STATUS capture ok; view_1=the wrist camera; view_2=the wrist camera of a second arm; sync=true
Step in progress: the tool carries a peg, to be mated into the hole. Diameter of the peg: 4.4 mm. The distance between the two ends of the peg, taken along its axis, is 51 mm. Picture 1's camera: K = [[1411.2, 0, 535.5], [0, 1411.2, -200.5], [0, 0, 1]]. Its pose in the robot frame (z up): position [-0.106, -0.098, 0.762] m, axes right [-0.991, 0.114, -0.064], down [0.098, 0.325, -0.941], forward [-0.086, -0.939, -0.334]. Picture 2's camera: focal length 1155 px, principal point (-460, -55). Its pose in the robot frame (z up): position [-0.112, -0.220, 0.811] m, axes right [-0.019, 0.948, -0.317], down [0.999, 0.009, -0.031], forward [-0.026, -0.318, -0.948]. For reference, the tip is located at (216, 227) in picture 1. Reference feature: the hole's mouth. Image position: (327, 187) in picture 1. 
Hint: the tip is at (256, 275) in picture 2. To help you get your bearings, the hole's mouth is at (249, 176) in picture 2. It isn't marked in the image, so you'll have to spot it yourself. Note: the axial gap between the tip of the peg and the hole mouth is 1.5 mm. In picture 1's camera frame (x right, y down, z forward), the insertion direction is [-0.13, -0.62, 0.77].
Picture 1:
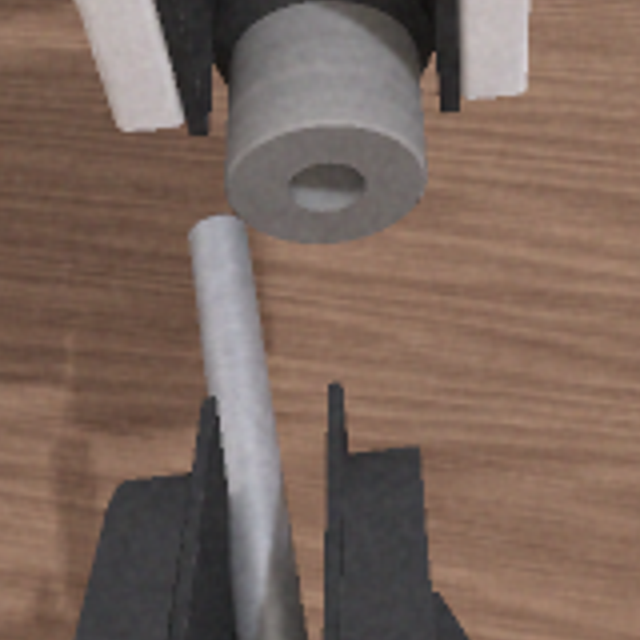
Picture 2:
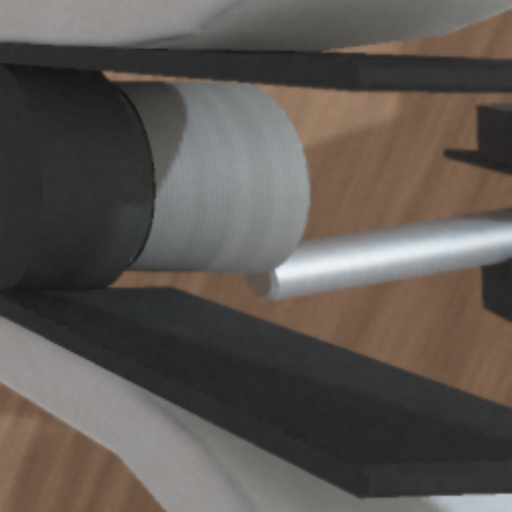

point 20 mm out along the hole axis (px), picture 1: (331, 433)
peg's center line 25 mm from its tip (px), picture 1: (261, 558)
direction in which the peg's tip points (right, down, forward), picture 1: [-0.28, -0.65, 0.71]
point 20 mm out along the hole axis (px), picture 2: (479, 180)
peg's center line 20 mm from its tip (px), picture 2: (468, 240)
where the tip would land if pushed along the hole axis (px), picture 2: (238, 275)
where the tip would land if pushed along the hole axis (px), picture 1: (217, 211)
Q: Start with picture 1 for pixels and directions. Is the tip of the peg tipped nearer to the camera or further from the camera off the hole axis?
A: nearer
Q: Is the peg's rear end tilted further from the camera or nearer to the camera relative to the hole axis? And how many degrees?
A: further, 2°
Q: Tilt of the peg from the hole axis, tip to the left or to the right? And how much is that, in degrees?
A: left, 9°
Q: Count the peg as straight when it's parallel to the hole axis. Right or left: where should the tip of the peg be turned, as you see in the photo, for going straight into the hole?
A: right
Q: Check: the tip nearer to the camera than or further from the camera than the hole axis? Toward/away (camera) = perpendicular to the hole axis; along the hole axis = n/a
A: further
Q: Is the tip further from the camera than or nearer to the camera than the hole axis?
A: further
